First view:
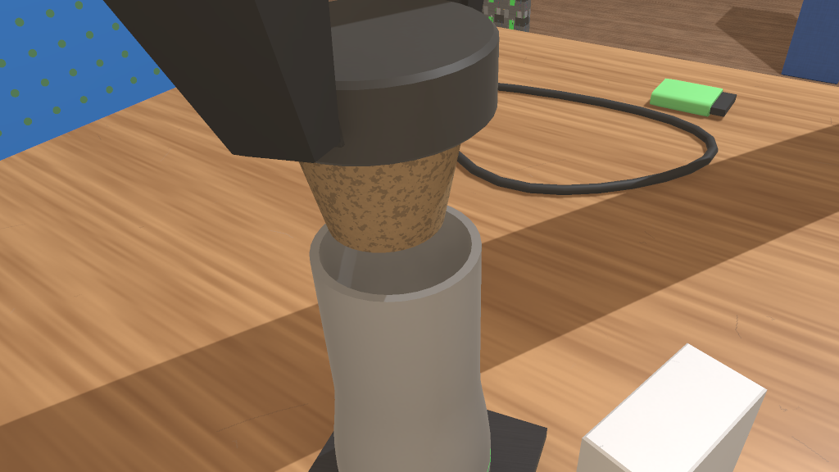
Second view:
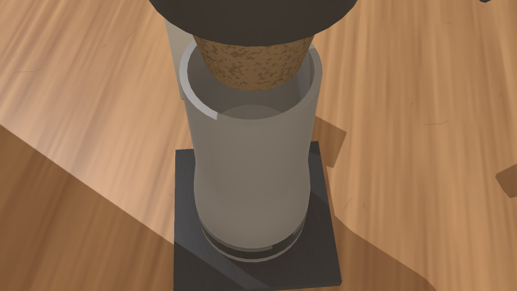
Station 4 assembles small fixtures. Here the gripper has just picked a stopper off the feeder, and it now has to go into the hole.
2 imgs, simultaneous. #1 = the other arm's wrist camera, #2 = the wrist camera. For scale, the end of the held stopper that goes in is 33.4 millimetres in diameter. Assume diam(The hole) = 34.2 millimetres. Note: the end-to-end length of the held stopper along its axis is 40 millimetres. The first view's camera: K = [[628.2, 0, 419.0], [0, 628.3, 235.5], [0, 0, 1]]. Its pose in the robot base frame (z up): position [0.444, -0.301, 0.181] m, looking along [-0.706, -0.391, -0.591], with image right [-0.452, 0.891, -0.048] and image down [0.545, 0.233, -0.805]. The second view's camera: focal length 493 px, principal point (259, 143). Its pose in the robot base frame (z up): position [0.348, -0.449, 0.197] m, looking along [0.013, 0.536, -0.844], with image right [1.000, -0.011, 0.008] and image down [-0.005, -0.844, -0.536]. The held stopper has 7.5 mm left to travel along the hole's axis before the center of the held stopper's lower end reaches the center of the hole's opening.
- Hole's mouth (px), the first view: (395, 244)
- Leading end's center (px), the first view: (385, 216)
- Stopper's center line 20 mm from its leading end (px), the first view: (377, 133)
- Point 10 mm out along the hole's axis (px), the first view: (392, 206)
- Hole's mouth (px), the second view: (250, 67)
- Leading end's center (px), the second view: (253, 51)
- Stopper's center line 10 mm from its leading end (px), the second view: (253, 22)
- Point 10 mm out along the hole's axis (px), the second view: (250, 41)
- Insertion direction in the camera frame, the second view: [-0.01, 0.54, 0.84]
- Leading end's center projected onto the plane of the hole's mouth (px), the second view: (253, 71)
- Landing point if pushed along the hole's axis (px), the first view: (388, 244)
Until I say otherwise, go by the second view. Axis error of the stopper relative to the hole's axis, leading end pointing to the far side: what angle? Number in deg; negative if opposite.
0.0
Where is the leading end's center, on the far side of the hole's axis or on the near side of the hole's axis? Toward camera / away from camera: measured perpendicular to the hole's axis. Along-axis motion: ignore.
Near side
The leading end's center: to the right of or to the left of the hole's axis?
Right
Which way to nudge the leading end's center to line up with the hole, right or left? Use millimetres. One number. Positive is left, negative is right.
+0.7
